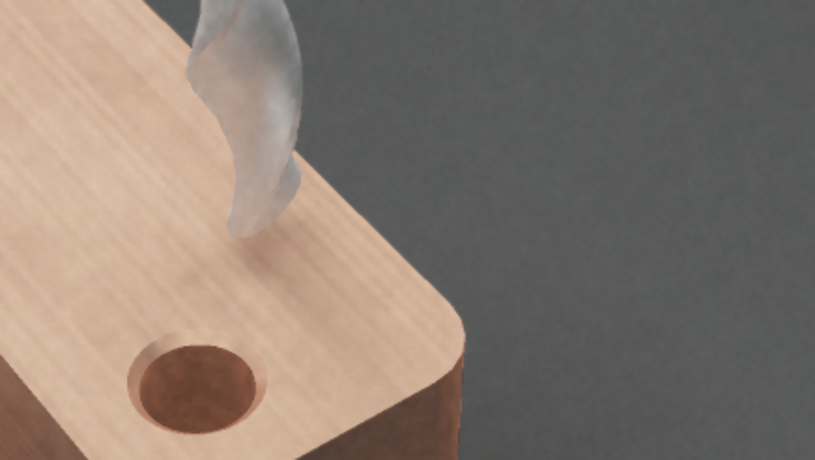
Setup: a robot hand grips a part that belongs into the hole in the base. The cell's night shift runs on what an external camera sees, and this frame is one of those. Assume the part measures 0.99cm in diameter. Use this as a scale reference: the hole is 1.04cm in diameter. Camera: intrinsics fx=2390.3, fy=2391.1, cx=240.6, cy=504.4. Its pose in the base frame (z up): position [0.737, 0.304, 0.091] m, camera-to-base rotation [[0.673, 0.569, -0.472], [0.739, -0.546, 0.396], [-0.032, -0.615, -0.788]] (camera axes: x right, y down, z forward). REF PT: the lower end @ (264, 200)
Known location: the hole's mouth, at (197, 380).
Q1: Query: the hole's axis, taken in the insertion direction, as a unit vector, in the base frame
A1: [0.00, 0.00, -1.00]
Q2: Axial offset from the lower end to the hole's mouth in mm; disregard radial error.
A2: 2.9 mm
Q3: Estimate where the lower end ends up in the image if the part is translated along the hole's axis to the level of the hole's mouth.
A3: (265, 223)
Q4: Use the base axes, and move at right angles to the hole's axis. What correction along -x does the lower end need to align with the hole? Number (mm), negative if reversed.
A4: -10.0
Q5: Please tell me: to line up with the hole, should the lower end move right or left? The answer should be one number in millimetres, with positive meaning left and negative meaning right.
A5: 6.9
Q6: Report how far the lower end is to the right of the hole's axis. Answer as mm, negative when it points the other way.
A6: 6.9
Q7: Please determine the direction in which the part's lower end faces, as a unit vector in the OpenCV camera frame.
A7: [0.11, 0.50, 0.86]
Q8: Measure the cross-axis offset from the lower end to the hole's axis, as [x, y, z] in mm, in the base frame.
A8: [10.0, -17.4, 0.0]
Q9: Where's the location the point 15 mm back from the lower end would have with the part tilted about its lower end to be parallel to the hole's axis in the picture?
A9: (260, 77)
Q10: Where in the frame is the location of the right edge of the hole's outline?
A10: (255, 377)
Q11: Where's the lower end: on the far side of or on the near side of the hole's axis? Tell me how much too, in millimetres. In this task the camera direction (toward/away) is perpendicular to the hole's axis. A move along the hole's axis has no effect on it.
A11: 18.9 mm to the far side
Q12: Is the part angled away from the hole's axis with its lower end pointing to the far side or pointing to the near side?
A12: Far side
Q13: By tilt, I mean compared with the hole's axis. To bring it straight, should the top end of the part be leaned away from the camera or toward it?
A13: Lean it 7 degrees away from the camera.
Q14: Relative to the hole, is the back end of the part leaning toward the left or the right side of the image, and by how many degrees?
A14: Toward the left side, 5 degrees
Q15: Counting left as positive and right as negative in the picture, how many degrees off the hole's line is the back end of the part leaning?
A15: 5°
